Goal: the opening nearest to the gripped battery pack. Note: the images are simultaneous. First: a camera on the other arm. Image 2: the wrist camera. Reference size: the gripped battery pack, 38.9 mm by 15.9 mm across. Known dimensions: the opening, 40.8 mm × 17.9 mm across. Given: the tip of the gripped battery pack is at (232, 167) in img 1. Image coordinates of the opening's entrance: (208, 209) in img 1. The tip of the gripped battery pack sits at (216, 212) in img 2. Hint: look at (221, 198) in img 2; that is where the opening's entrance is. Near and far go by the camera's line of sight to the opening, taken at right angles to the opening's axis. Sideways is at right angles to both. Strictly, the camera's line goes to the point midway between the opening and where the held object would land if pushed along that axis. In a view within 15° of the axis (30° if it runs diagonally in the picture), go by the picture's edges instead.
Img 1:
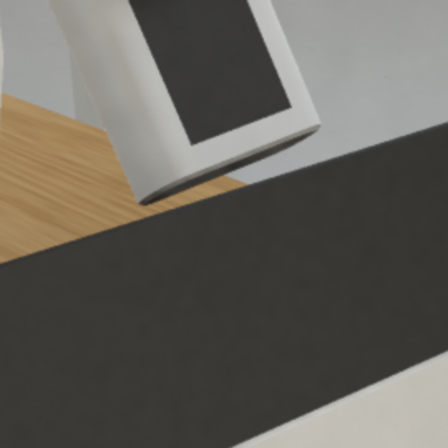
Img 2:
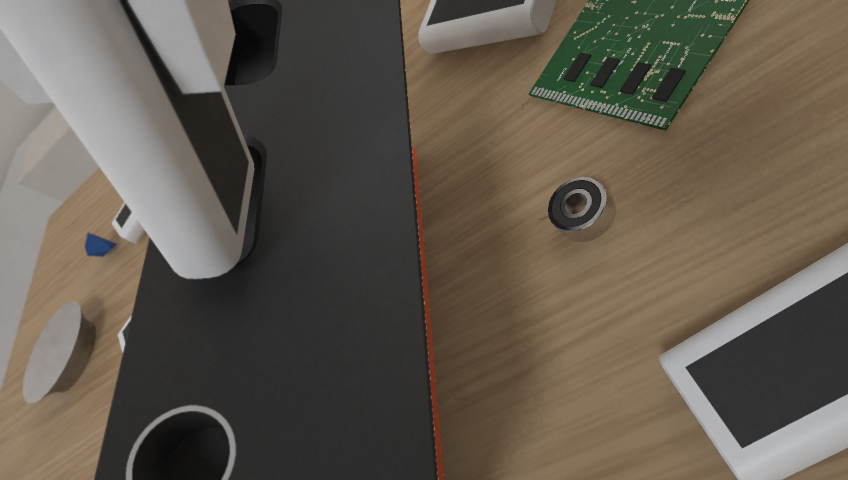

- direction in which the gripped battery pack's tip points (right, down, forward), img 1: [0.41, 0.90, 0.15]

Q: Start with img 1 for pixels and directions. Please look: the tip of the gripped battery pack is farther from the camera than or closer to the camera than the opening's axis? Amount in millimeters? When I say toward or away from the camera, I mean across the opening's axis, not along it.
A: farther, 6.6 mm

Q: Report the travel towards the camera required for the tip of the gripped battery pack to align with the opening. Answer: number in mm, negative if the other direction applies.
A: 6.6
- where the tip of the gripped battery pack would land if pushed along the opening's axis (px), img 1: (244, 199)
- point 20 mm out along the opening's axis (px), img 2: (192, 146)
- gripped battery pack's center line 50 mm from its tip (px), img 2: (120, 28)
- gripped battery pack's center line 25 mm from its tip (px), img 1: (176, 35)

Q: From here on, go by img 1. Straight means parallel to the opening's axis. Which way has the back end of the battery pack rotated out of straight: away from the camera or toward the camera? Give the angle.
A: Toward the camera, 2°

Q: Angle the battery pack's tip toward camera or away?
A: toward

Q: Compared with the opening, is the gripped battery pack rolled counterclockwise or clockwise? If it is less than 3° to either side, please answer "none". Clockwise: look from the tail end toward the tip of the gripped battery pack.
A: none
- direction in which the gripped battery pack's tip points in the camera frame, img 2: [0.03, 0.59, 0.81]
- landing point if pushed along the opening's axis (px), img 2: (224, 226)

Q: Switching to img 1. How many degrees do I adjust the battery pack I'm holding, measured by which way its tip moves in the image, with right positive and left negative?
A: -3°

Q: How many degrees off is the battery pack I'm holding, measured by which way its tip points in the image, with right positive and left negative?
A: 3°
